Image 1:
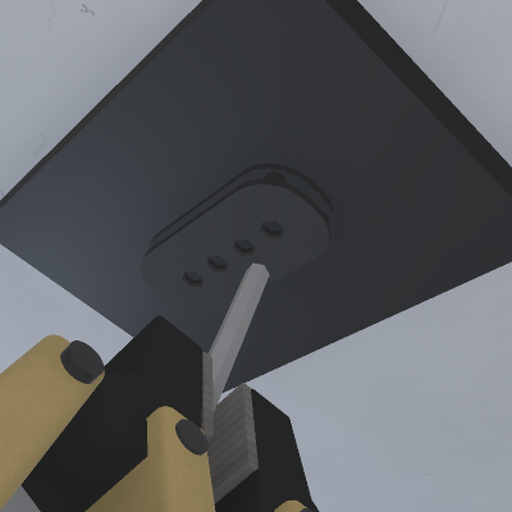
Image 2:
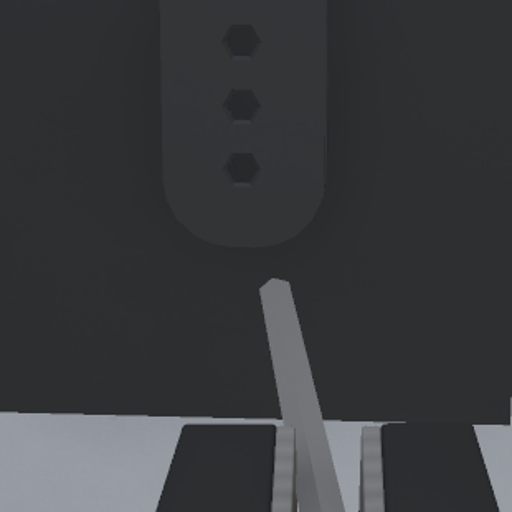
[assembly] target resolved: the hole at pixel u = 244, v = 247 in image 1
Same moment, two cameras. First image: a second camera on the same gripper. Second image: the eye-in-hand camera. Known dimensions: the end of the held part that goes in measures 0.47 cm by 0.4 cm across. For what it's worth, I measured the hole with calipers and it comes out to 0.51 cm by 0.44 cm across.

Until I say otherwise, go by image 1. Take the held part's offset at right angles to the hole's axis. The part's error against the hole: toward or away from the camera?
Toward
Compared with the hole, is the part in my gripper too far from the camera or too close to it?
It's too close to the camera.
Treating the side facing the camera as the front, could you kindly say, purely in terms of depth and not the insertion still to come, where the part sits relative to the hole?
In front of it
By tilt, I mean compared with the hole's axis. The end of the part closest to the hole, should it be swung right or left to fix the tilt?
It should be swung left.
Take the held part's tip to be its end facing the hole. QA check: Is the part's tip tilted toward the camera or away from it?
The tip is tilted 16° away from the camera.
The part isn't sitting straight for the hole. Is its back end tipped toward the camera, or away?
Toward
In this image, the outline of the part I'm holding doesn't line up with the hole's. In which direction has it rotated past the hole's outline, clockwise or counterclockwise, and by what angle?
Clockwise, 18°.
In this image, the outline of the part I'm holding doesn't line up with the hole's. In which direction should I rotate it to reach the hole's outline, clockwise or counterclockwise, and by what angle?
Counterclockwise, 18°.
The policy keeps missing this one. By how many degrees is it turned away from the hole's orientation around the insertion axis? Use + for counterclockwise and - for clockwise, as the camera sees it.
-18°
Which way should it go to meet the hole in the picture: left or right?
Left
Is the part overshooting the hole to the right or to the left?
right
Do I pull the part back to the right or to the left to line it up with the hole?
left
